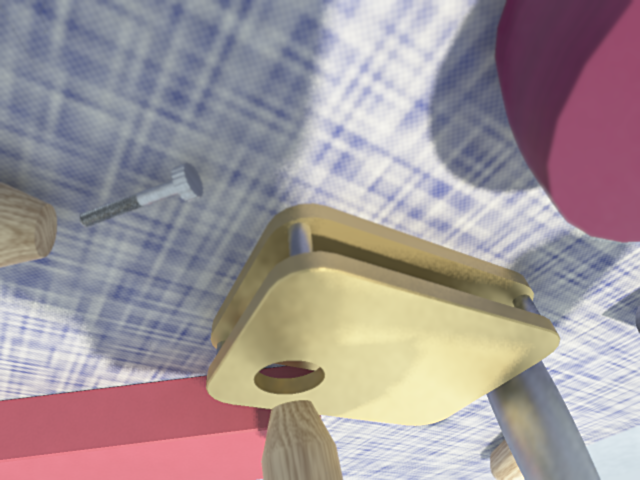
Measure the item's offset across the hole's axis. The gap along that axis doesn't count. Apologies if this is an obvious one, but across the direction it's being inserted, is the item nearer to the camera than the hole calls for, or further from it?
further
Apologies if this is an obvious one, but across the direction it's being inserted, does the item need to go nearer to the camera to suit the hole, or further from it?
nearer
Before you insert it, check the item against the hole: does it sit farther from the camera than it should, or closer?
Farther
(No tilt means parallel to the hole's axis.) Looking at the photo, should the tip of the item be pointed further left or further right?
It should be pointed further right.
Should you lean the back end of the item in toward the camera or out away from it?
toward
